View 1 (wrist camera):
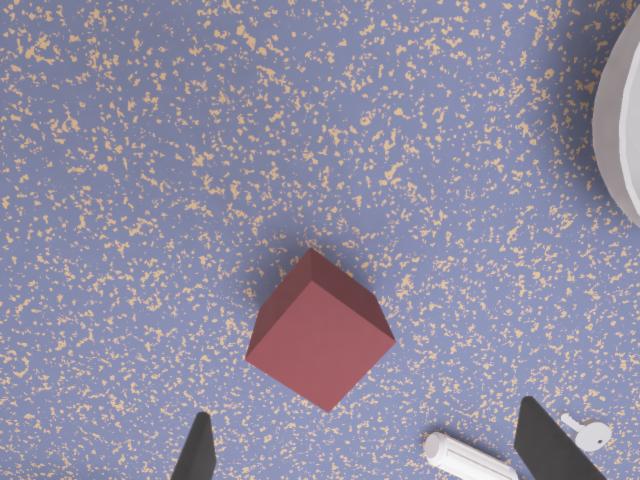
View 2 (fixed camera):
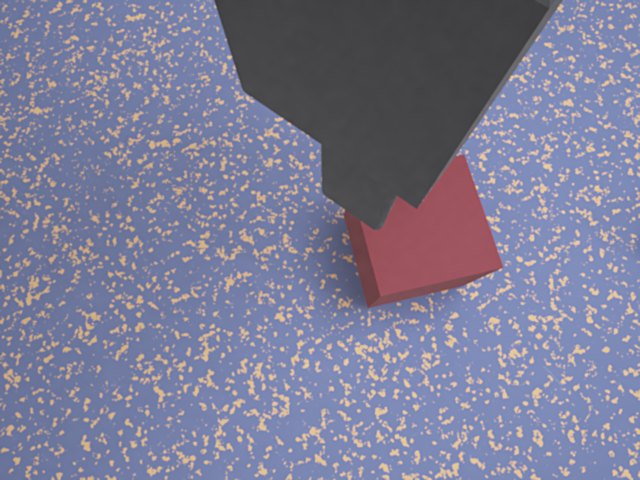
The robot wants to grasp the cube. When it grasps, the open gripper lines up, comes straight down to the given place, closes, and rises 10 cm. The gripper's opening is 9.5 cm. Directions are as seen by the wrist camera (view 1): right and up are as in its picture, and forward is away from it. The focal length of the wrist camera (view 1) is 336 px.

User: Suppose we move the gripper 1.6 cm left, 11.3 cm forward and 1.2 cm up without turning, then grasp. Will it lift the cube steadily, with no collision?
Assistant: Yes

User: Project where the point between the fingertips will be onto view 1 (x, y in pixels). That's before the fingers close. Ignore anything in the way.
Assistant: (318, 312)

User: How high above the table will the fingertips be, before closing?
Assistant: 1.8 cm

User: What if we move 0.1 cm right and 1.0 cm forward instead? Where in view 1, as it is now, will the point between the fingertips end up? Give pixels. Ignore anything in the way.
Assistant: (365, 412)

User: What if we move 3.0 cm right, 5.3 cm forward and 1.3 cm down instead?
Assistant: (414, 392)

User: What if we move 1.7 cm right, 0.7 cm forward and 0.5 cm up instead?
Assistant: (413, 401)

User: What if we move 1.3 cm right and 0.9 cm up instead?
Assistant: (406, 399)
